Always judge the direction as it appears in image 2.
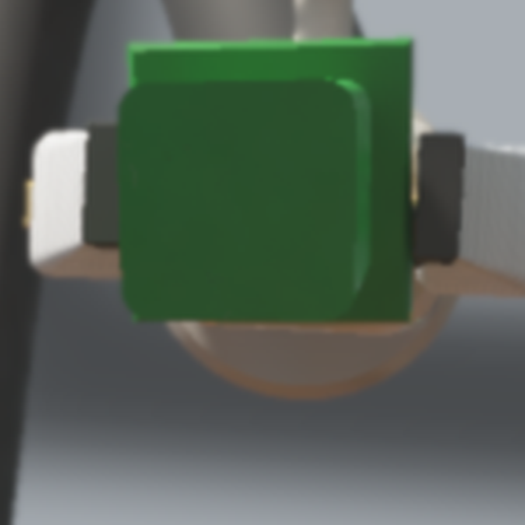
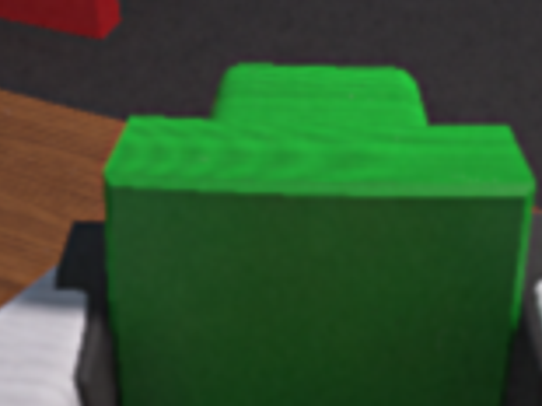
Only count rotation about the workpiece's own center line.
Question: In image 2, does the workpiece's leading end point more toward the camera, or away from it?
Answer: Away
